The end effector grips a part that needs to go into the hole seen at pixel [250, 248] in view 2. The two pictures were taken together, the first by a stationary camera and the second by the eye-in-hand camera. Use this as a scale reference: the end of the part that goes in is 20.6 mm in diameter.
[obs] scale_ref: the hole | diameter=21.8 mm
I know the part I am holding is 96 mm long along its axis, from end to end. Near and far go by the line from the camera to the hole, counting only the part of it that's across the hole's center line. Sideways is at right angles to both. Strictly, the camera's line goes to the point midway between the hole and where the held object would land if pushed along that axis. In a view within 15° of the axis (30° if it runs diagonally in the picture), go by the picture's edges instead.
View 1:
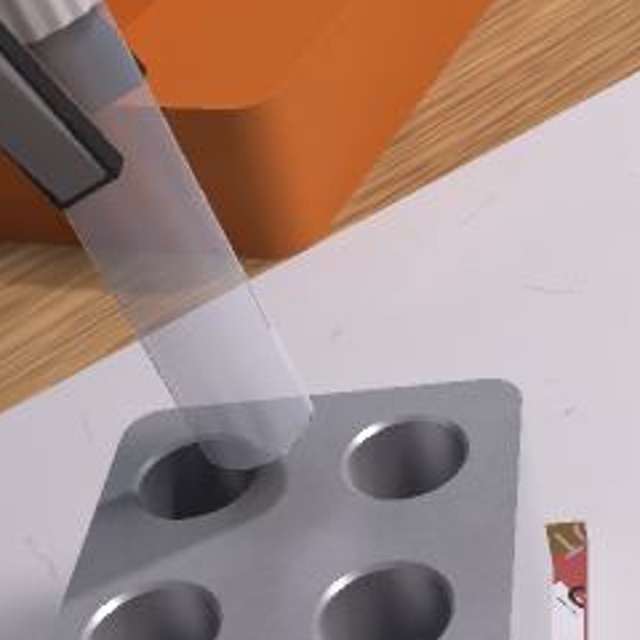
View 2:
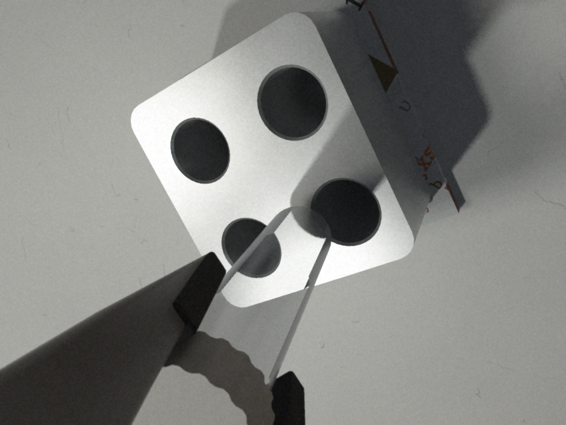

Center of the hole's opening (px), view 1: (404, 455)
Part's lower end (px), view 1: (261, 432)
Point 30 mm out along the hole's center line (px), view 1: (372, 322)
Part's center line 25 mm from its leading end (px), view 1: (202, 326)
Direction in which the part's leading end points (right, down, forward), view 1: [0.29, 0.77, 0.57]
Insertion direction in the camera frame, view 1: [0.12, 0.81, 0.57]
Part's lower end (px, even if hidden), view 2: (300, 236)
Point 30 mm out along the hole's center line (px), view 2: (210, 288)
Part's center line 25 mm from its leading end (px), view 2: (282, 264)
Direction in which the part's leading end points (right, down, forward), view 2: [0.22, -0.26, 0.94]
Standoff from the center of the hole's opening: 0.85 cm
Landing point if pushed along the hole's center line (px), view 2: (308, 226)
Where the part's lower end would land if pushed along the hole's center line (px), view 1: (272, 468)
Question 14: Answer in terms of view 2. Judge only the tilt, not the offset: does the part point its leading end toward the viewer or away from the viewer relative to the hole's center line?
Away
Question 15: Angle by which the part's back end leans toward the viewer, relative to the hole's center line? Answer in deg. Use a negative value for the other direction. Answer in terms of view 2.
9
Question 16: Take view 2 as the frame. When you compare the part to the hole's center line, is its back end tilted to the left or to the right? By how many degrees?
Right, 3°
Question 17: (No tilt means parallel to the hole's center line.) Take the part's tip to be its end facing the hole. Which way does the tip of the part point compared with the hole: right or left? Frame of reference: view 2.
Left
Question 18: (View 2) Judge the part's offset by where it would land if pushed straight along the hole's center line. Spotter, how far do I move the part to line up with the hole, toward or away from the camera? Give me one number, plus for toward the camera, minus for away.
-22.7 mm
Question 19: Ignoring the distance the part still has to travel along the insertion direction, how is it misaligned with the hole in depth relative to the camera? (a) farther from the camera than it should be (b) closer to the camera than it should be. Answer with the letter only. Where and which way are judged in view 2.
b
